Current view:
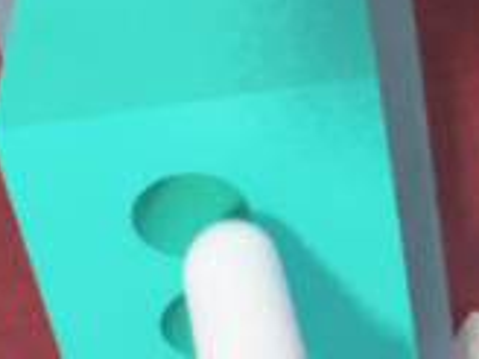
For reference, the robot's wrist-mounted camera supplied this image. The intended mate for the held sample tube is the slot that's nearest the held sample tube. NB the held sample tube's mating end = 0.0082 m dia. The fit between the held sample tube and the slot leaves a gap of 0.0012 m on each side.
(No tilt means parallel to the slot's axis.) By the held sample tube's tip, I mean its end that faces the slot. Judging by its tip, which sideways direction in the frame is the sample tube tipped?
Left
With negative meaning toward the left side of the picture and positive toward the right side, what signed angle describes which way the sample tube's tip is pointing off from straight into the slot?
-10°
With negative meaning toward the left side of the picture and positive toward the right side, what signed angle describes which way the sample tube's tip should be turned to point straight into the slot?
+10°
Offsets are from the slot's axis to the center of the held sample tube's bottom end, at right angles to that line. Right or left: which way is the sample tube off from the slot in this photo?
It's off to the right.
